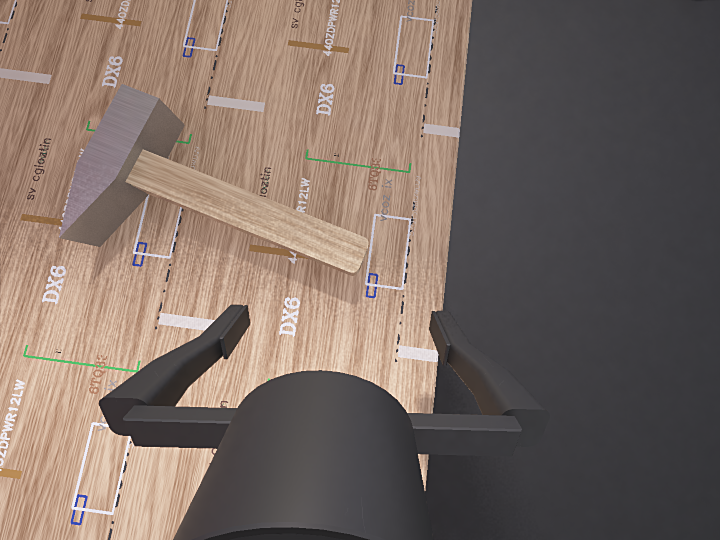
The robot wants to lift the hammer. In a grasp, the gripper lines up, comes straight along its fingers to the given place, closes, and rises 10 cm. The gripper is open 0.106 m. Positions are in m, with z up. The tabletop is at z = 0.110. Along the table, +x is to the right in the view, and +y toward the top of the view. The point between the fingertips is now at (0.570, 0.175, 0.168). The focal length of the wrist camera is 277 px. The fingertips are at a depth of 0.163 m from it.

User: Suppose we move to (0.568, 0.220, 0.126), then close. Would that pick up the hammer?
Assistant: No.

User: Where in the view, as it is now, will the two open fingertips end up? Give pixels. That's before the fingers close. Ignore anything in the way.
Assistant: (270, 252) and (410, 257)
